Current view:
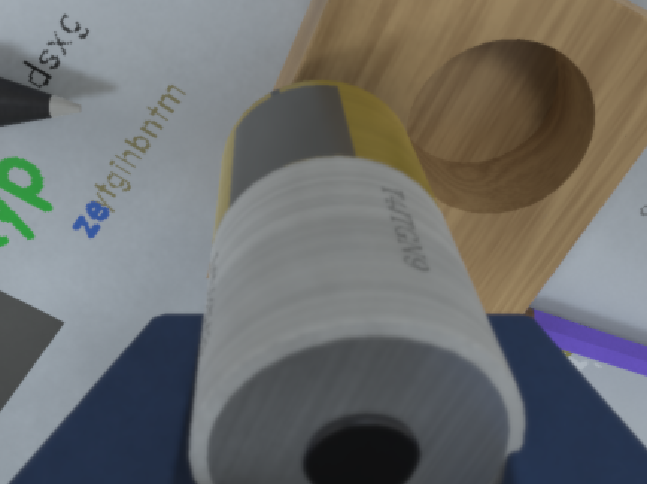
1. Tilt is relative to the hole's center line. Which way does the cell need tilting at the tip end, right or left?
Right

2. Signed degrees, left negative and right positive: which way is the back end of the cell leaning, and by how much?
+3°

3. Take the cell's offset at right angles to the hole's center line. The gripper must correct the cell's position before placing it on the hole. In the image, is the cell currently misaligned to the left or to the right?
To the left

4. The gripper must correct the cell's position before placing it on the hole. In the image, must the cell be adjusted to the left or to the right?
To the right

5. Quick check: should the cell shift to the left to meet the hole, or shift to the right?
It should shift to the right.
